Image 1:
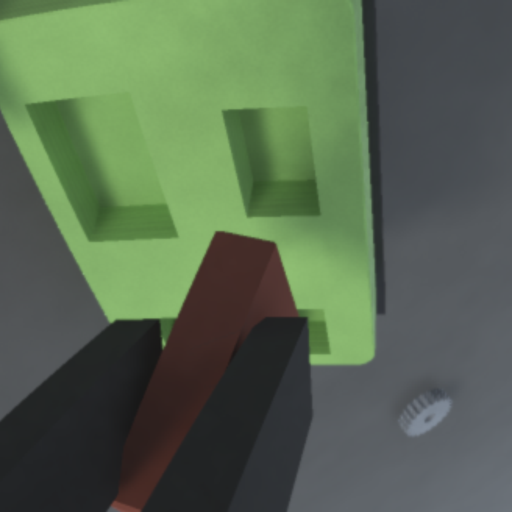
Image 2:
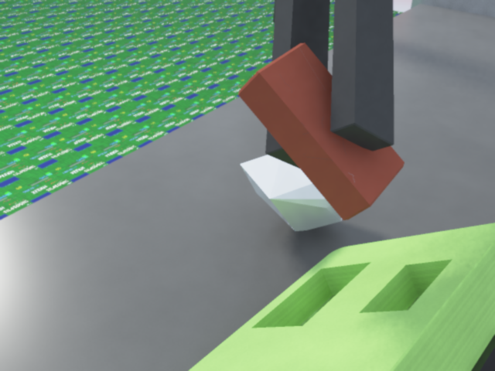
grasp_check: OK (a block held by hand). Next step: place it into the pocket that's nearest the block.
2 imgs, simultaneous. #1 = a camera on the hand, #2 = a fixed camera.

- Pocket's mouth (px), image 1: [274, 165]
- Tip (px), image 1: [261, 272]
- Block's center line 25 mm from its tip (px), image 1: [217, 382]
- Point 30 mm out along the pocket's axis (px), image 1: [258, 264]
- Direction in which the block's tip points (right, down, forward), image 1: [0.27, -0.89, 0.37]
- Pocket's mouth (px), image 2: [406, 285]
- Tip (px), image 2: [376, 192]
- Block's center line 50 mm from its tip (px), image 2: [280, 78]
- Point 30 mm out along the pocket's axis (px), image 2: [374, 205]
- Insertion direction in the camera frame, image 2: [0.40, 0.91, 0.12]
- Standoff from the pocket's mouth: 34 mm
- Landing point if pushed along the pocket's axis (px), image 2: [413, 282]
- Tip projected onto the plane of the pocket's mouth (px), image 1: [279, 159]
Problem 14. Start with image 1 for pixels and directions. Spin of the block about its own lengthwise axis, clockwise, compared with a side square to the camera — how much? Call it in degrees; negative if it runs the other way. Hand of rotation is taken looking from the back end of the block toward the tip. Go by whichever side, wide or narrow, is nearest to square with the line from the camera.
-22
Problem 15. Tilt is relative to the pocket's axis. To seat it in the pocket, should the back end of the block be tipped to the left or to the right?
right
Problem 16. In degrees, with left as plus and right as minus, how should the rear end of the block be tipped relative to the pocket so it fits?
-13°
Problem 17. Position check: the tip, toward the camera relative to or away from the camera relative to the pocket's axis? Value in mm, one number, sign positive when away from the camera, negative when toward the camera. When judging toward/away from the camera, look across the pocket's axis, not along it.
-2
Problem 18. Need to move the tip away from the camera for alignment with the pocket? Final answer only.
Yes
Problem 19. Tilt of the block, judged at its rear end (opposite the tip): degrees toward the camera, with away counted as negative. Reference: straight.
-12°
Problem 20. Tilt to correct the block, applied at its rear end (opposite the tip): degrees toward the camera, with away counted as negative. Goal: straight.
12°
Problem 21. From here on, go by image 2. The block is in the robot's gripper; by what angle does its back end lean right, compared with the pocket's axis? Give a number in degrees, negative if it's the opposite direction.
-17
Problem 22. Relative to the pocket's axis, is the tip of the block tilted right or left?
Right
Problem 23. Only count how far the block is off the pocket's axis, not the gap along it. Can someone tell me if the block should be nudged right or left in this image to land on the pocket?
It should be nudged left.
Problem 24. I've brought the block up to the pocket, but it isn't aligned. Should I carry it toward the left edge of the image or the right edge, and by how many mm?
The left edge, 2 mm
